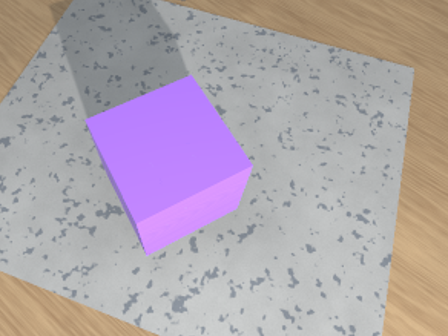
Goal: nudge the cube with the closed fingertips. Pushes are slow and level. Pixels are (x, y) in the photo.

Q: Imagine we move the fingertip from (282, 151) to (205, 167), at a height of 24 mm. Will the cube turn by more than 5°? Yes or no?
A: No
